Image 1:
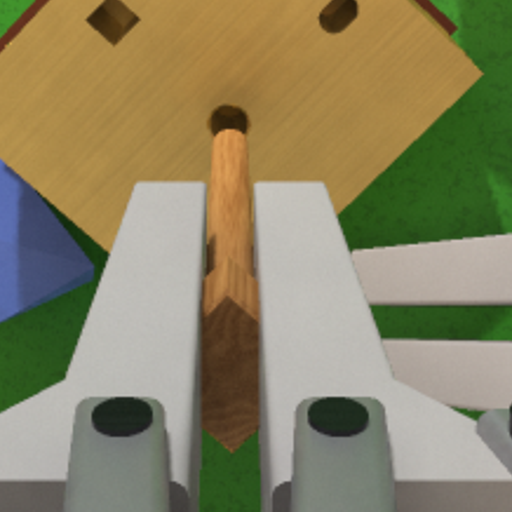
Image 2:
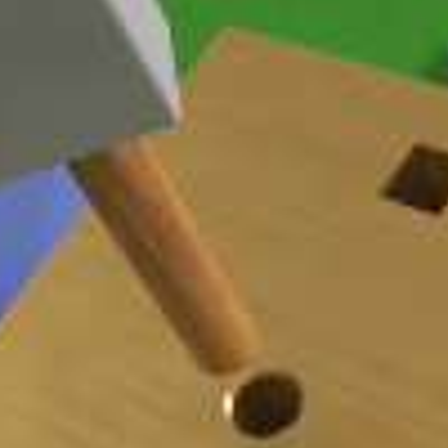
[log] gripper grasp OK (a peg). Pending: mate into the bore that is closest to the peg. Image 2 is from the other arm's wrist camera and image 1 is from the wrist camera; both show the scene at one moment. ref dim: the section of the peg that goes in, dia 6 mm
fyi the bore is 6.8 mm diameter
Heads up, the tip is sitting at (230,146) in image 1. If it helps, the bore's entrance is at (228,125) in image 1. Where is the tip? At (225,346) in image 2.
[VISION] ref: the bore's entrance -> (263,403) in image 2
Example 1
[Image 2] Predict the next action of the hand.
It's lined up and straight, so guide it straight in.
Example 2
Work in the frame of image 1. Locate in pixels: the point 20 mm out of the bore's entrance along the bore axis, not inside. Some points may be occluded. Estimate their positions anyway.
(227,162)
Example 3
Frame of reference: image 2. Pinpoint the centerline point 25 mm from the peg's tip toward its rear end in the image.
(124,184)
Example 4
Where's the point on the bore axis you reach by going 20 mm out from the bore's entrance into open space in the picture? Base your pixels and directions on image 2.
(194,289)
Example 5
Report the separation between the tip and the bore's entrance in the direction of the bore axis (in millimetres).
11 mm
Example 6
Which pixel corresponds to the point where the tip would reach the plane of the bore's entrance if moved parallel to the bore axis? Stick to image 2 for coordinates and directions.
(262,406)
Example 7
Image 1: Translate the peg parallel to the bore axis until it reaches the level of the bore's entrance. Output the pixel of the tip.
(230,126)
